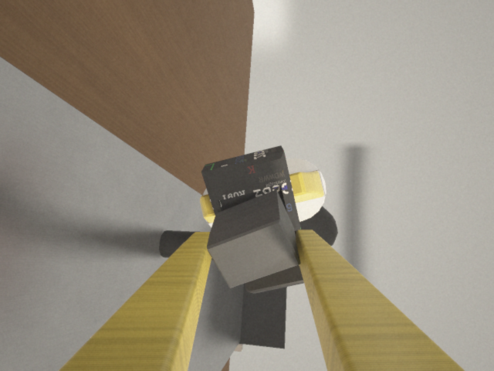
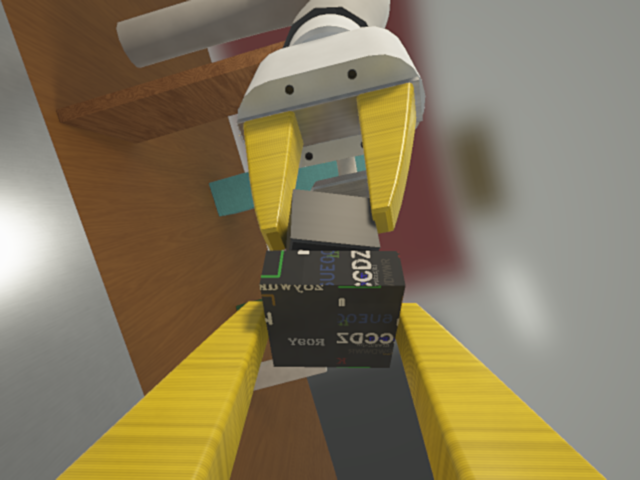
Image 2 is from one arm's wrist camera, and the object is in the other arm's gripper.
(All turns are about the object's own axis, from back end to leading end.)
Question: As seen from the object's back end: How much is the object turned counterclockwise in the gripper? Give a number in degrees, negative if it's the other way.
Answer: 23

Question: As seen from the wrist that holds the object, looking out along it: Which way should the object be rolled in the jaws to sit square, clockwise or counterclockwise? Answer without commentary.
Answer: Clockwise

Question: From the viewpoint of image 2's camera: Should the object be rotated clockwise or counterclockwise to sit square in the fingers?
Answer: Counterclockwise
